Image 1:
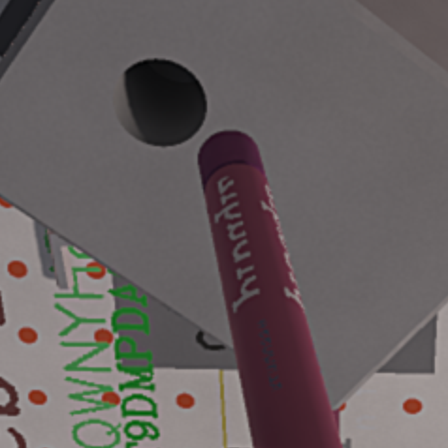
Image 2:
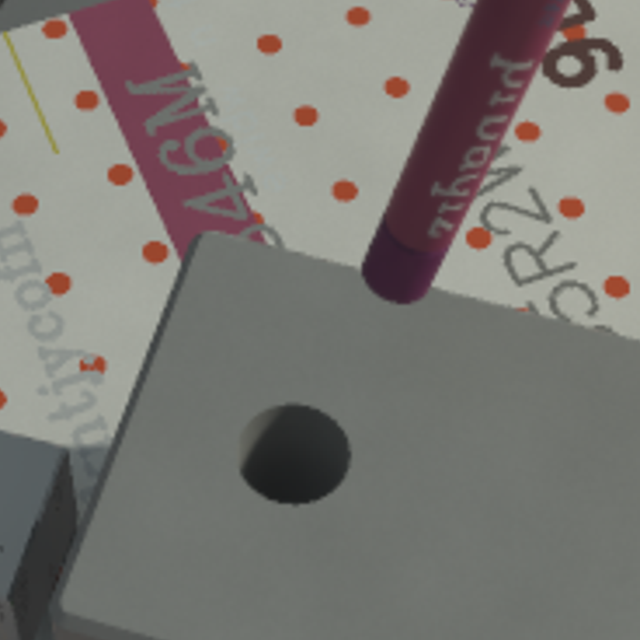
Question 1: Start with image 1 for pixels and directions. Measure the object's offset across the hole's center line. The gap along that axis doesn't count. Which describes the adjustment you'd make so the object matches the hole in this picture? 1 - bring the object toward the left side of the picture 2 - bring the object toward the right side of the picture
1
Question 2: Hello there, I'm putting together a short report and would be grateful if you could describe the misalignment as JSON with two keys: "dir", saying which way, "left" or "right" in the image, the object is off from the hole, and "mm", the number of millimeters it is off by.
{"dir": "right", "mm": 12}
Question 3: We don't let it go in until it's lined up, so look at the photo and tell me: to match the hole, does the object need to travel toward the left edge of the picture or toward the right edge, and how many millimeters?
Toward the left edge, 12 mm
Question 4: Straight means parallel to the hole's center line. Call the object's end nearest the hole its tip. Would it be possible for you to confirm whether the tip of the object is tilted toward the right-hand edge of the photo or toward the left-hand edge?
It is tilted toward the left-hand edge.
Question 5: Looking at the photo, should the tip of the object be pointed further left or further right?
It should be pointed further right.
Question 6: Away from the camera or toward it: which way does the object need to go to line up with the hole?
away
